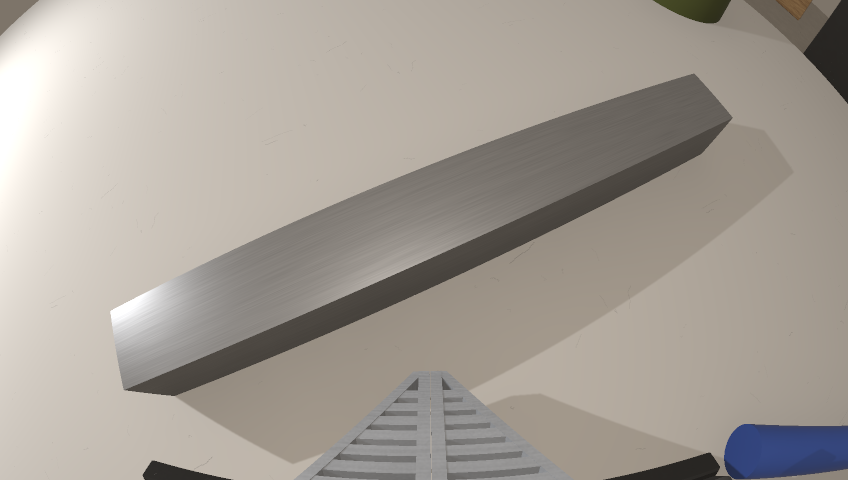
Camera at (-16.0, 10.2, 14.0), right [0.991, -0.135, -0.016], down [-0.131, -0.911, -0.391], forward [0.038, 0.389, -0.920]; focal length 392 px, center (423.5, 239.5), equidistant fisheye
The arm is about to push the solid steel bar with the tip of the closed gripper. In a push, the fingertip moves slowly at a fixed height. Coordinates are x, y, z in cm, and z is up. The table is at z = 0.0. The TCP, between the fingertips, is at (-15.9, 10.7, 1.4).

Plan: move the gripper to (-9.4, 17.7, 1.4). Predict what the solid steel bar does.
It slides, and turns counterclockwise by about 5° (seen from above).
